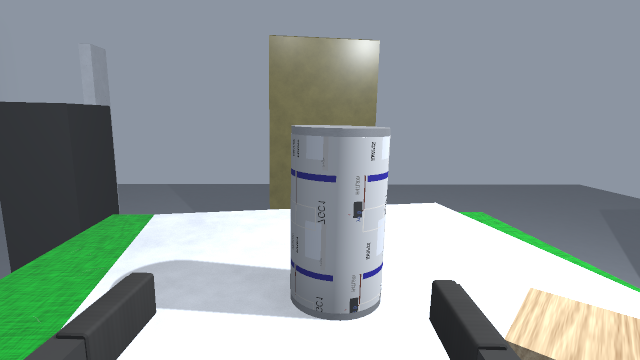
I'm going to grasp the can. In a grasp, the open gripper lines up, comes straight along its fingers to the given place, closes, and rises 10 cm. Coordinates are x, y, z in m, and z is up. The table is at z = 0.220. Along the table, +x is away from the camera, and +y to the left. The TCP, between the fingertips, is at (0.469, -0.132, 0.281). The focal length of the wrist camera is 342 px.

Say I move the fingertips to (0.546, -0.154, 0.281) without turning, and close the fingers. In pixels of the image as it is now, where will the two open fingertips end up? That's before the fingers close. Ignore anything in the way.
(252, 228) and (425, 232)

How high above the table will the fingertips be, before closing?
0.061 m

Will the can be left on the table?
Yes

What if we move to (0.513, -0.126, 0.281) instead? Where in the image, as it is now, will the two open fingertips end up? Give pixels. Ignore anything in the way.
(186, 248) and (391, 253)

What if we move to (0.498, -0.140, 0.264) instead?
(204, 294) and (424, 299)
